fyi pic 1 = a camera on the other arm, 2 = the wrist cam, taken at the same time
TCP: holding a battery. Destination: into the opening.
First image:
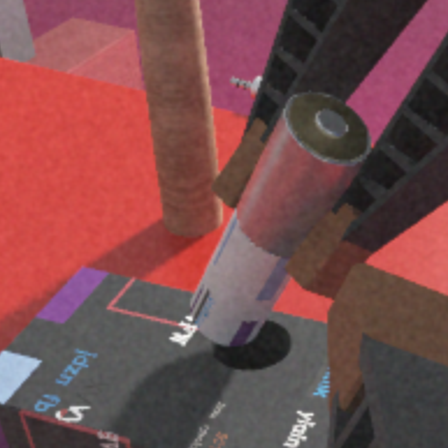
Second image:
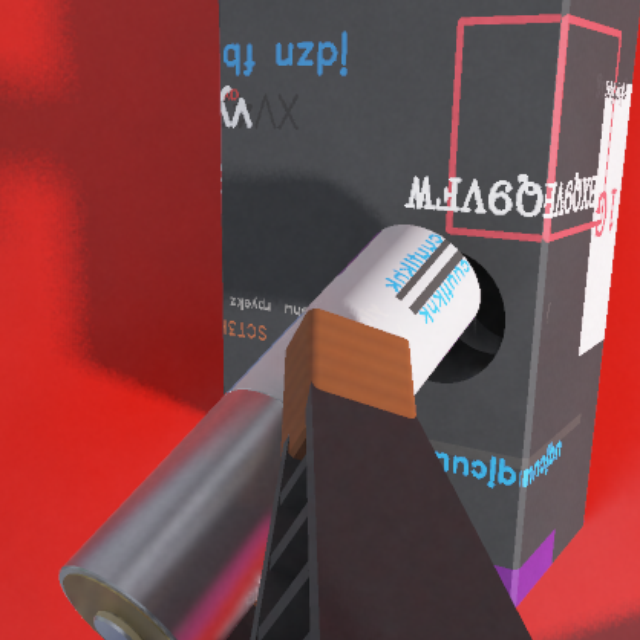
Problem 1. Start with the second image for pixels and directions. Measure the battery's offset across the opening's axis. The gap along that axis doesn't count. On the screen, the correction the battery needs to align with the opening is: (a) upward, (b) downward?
(b) downward
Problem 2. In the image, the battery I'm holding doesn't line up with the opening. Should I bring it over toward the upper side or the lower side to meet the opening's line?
lower
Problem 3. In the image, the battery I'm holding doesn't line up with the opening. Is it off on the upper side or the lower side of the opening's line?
upper
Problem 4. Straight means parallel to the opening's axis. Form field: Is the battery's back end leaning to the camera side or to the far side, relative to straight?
The back end leans 17° to the far side.
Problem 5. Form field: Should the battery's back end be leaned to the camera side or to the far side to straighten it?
The back end should be leaned 17° to the camera side.
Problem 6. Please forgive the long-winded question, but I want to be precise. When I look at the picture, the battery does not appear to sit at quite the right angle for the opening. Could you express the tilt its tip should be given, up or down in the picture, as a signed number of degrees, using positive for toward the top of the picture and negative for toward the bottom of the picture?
-22°
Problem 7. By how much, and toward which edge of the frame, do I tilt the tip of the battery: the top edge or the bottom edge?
22° toward the bottom edge
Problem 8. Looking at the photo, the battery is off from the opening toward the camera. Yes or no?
Yes
